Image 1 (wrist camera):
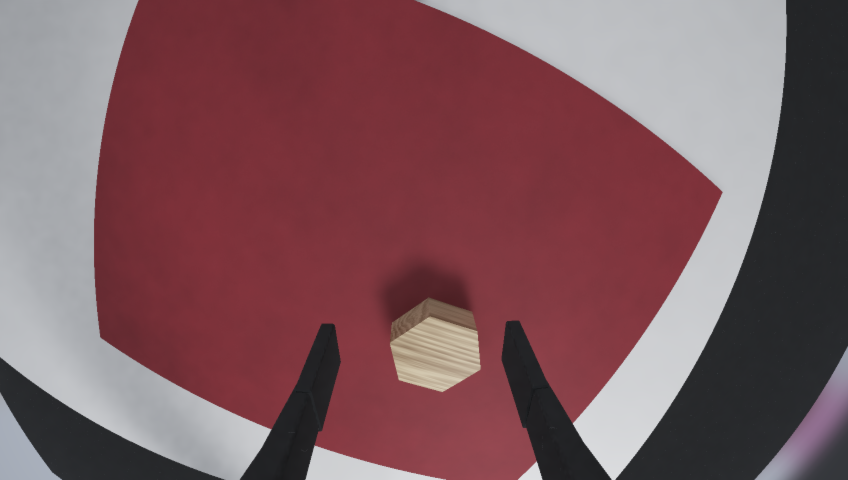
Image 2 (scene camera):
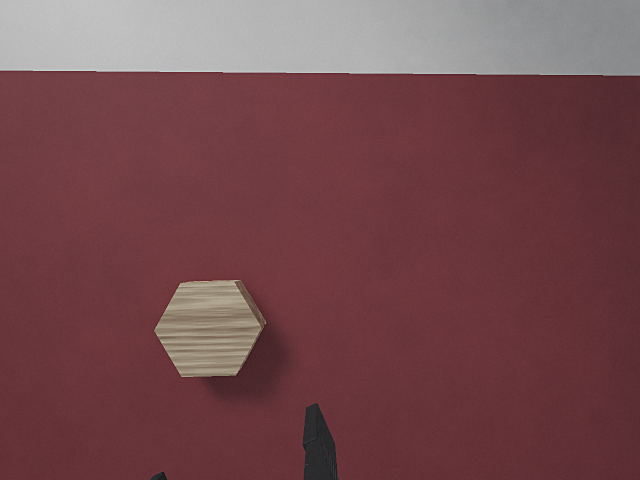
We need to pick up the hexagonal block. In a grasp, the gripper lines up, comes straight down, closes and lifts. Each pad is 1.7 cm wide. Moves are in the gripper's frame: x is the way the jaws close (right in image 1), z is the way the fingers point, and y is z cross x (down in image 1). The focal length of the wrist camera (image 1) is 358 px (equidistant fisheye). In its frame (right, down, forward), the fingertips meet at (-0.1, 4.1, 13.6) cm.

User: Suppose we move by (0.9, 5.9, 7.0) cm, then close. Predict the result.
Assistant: It's held firmly, and lifts cleanly.

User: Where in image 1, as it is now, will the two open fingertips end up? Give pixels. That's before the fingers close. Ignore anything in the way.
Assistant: (383, 353) and (484, 351)

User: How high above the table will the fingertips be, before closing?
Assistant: 1.4 cm
